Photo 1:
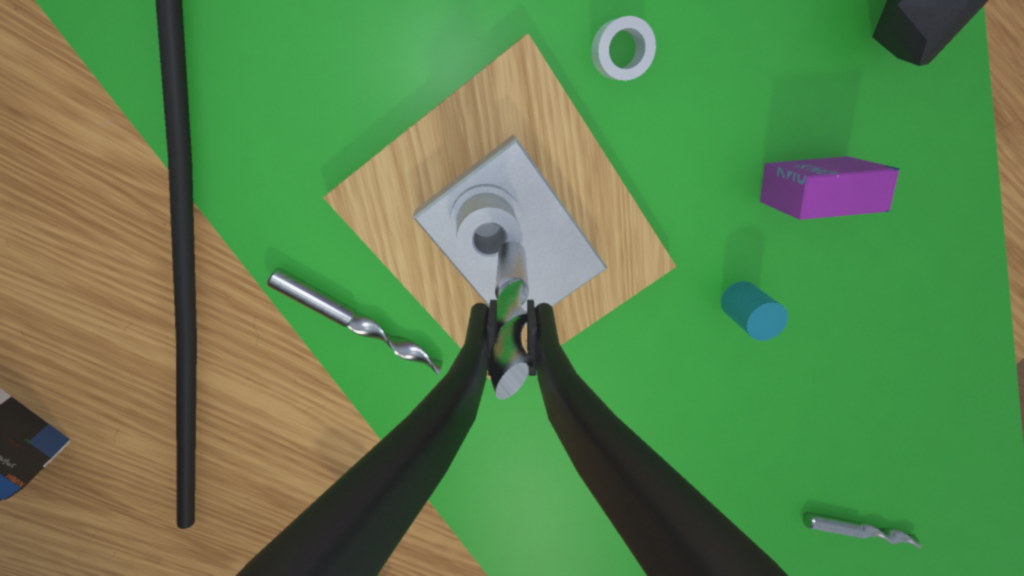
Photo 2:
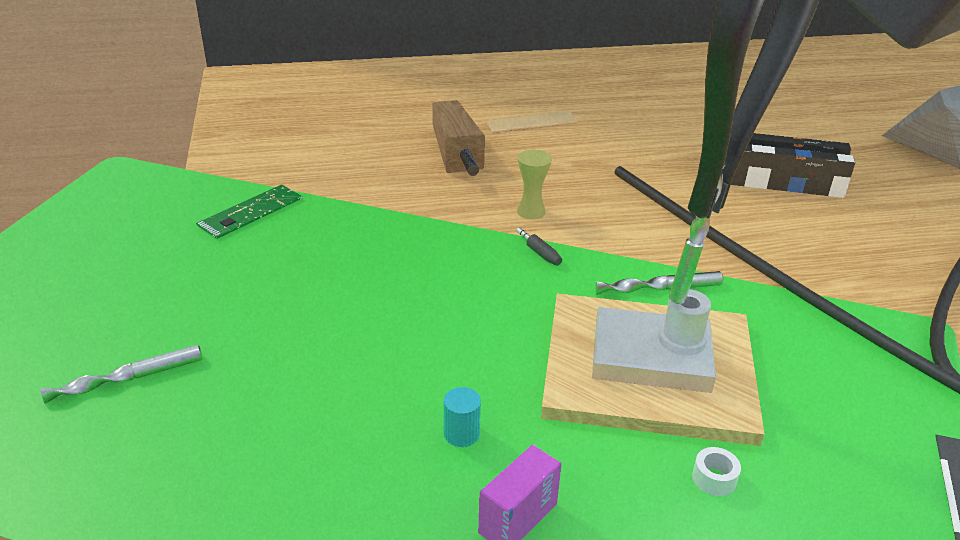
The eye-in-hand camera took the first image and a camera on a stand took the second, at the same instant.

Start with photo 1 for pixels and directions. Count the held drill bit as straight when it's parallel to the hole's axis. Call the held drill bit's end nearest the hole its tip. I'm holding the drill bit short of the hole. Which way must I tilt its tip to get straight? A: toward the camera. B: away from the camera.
A
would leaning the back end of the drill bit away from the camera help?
yes
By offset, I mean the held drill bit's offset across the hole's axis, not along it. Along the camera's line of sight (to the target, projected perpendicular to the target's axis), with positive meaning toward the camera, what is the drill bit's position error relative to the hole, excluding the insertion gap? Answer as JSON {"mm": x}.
{"mm": -5.1}
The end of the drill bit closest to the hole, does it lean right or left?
It leans right.
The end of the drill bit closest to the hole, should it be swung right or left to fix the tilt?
It should be swung left.
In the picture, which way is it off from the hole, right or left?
right
